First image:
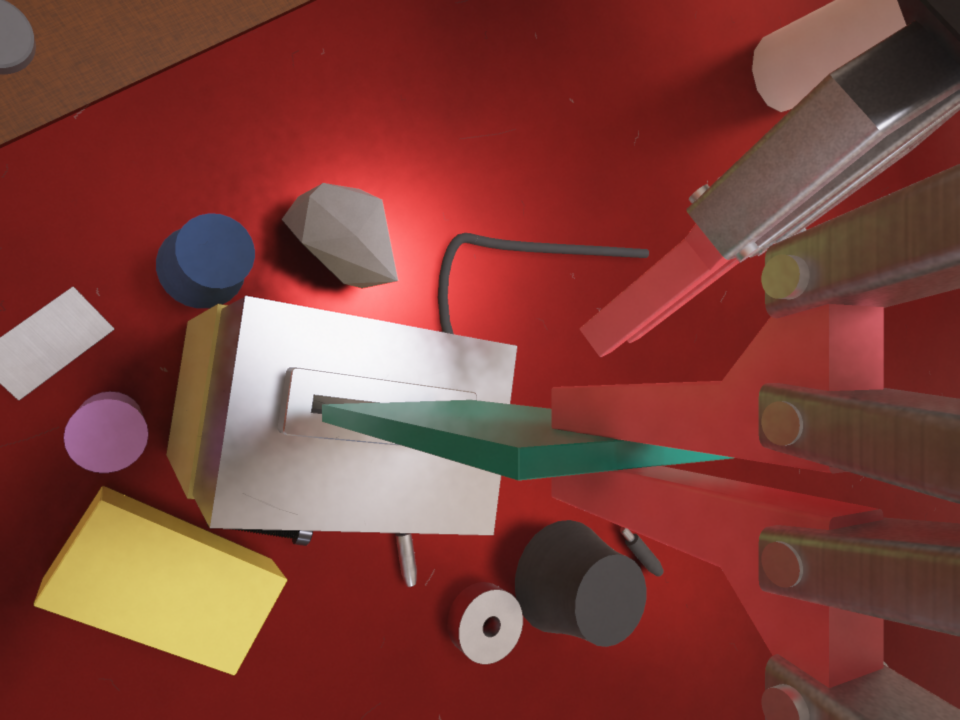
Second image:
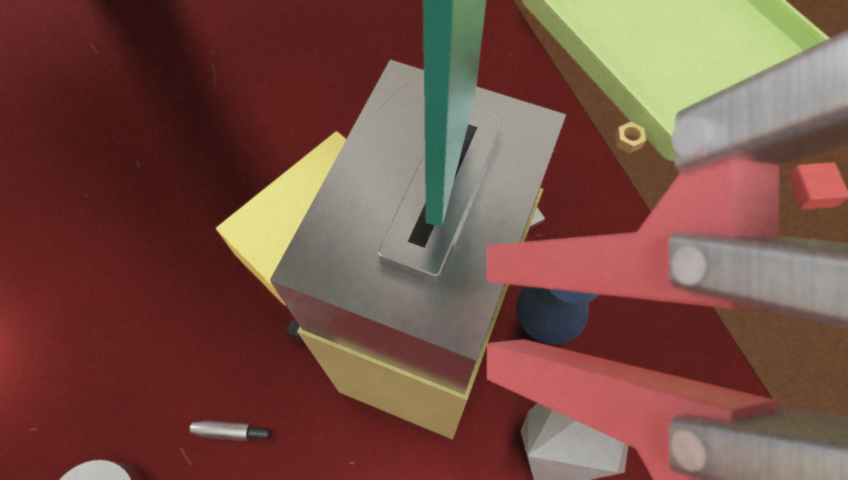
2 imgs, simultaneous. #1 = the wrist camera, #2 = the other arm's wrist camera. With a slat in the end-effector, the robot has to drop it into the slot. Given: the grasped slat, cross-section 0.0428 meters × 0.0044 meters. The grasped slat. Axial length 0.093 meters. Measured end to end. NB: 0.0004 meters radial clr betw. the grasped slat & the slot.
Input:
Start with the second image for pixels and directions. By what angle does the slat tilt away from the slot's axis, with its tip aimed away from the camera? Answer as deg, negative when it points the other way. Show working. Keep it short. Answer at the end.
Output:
Tip at (451, 156)
50 mm back along its center line: (460, 16)
If it were straight, that would be at (462, 13)
The difference has a component of 2.7 px nearer to the camera
At about 3.81 px/mm, that's 2.7 / 3.81 = 0.7 mm
Its rear end leans asin(0.7 / 50) = 1° that way, so its tip points further from the camera
So: +1
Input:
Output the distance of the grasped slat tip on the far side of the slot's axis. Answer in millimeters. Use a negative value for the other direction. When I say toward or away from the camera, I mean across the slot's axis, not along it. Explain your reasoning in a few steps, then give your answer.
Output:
The second image: tip at (451, 156), slot at (444, 181)
The first image: tip at (400, 409), slot at (387, 412)
Let g be the gap along the axis, d the offset away from the second image's camera, and s the offset to the right in the second image
s ≈ 1.6 mm
In the second image it looks 7.0 mm out along the axis: 0.51 g + 0.86 d - 0.01 s = 7.0
In the first image it looks 3.4 mm out along the axis: 0.36 g - 0.87 d - 0.35 s = 3.4
Solving: g = 12.6 mm, d = 0.7 mm
So: +0.7
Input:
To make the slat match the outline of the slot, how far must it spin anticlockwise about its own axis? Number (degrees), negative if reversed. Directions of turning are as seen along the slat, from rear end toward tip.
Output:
-8
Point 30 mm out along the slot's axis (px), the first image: (430, 420)
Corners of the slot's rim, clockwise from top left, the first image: (313, 394), (456, 411), (453, 428), (310, 412)
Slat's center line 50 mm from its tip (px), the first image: (494, 426)
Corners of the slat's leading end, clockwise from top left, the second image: (460, 92), (475, 95), (442, 226), (425, 223)
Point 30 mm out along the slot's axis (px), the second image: (448, 118)
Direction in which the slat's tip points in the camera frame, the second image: [0.01, 0.41, 0.91]
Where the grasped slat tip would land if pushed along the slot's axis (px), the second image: (450, 180)
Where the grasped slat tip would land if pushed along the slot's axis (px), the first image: (384, 407)
